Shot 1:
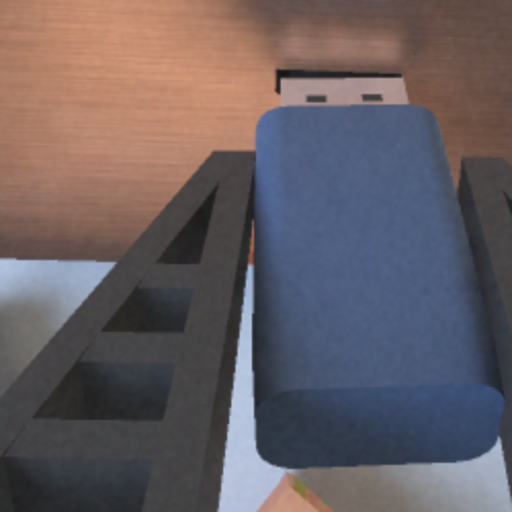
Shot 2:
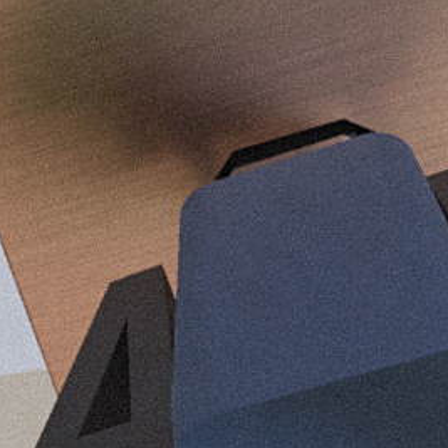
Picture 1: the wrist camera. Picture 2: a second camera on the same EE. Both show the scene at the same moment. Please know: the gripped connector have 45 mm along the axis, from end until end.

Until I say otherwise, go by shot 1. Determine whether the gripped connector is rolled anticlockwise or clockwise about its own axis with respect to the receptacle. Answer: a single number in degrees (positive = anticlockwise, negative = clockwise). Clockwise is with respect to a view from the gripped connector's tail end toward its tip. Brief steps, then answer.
Across its tip, its midline runs from (280, 94) to (401, 93)
Matched to the receptacle, that would run from (280, 92) to (401, 94)
So it's rolled about 2° anticlockwise
=> +2
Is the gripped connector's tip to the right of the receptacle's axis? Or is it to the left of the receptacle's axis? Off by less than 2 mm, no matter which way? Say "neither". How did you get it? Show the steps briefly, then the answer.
Tip at (341, 93), receptacle at (337, 89)
Gap along the axis ≈ 1.7 mm
Pushed straight in, it lands at (340, 85)
Its miss has a component of 3.7 px to the right
Scale that way ≈ 8.55 px/mm
Offset = 3.7 / 8.55 = 0.4 mm
=> neither
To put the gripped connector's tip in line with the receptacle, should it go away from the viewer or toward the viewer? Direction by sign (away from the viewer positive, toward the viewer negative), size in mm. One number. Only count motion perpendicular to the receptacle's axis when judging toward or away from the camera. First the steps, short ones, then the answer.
Shot 1: tip at (341, 93), receptacle at (337, 89)
Shot 2: tip at (296, 174), receptacle at (296, 160)
Let g be the gap along the axis, d the offset away from shot 1's camera, and s the offset to the right in shot 1
s ≈ 0.4 mm
In shot 1 it looks 0.5 mm out along the axis: 0.55 g + 0.83 d = 0.5
In shot 2 it looks 1.2 mm out along the axis: 0.34 g - 0.94 d + 0.1 s = 1.2
Solving: g = 1.8 mm, d = -0.6 mm
=> +0.6
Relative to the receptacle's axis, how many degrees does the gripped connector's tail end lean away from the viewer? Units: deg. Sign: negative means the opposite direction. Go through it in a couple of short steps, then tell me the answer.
If it were straight, the gripped connector would be seen about 34° from end-on
It's seen about 34° from end-on
Its tail end leans 34 - 34 = 0°
=> 0
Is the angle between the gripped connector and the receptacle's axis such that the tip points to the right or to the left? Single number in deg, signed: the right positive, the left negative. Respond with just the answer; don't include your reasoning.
-2
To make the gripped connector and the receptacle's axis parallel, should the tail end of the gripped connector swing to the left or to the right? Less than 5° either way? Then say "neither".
neither
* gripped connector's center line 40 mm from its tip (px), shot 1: (373, 373)
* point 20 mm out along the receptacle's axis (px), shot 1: (343, 201)
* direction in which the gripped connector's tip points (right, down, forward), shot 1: [-0.07, -0.59, 0.81]
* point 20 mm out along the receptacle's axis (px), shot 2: (324, 249)
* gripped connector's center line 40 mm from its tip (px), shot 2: (344, 412)
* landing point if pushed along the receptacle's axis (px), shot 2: (294, 168)
